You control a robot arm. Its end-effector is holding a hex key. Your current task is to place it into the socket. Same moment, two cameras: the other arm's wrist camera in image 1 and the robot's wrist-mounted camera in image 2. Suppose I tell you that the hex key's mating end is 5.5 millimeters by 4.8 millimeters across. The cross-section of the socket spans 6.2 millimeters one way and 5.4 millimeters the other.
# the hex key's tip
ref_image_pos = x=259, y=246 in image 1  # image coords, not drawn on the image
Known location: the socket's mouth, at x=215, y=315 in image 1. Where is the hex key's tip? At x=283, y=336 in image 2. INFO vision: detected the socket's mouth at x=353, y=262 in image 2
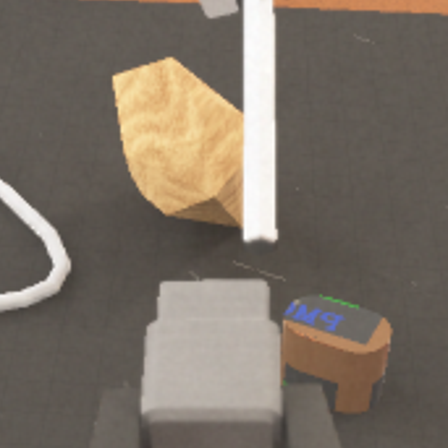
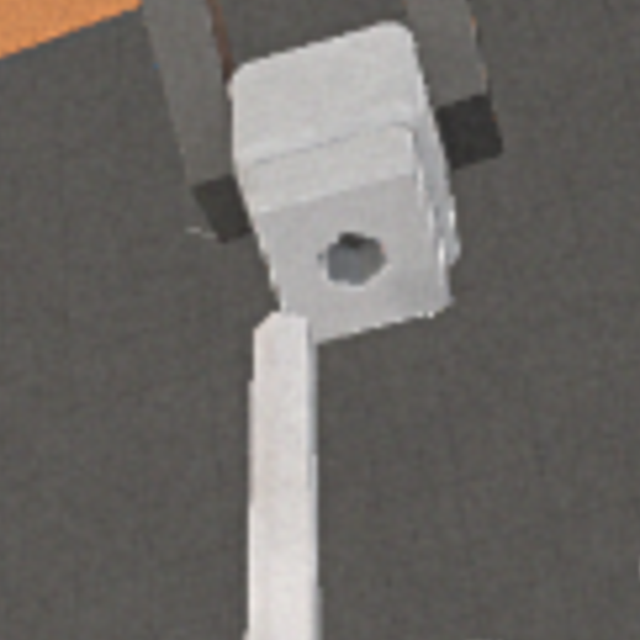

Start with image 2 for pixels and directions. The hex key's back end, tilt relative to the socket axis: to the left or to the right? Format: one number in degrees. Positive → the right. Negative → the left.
-2

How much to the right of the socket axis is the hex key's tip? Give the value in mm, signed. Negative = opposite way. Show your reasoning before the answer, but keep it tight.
Leading end at x=283, y=336, socket at x=353, y=262
Gap along the axis ≈ 11.7 mm
Pushed straight in, it lands at x=278, y=261
Its miss has a component of 74.6 px to the left
Scale that way ≈ 10.81 px/mm
Offset = 74.6 / 10.81 = 6.9 mm
Final answer: -6.9

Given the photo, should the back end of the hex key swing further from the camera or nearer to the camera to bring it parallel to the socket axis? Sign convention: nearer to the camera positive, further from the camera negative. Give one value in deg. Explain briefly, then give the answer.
If it were straight, the hex key would be seen about 36° from end-on
It's seen about 30° from end-on
Its back end leans 36 - 30 = 6° nearer to the camera, so its leading end points further from the camera
Final answer: -6
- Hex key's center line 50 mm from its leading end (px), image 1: x=259, y=15
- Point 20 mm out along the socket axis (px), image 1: x=217, y=218
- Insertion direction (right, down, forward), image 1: [-0.06, 0.74, -0.67]
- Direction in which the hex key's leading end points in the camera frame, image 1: [-0.06, 0.81, -0.58]
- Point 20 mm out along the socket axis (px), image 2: x=367, y=393
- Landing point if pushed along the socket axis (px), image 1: x=260, y=305

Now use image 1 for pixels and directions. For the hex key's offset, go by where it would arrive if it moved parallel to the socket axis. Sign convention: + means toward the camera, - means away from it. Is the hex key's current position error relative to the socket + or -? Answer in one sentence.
The error is +.

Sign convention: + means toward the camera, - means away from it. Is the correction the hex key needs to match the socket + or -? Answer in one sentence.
The correction is -.

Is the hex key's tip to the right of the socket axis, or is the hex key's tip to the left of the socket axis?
Right

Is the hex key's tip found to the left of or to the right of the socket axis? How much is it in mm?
Right, 6.6 mm

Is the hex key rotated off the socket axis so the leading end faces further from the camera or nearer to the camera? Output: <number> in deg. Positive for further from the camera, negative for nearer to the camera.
7

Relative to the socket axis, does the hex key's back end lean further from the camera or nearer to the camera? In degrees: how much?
Nearer, 7°
